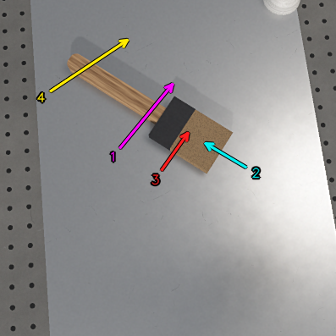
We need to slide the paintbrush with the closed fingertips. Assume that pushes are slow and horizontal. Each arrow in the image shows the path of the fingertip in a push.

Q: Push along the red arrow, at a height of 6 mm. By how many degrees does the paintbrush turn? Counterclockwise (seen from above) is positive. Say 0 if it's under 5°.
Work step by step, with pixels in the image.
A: The push goes from (161, 169) to (187, 133).
In the image, it goes mostly up.
The center of mass is at (160, 116).
The push's line passes right of the center of mass.
Pushing up, right of the center of mass, turns it counterclockwise.
Answer: 15
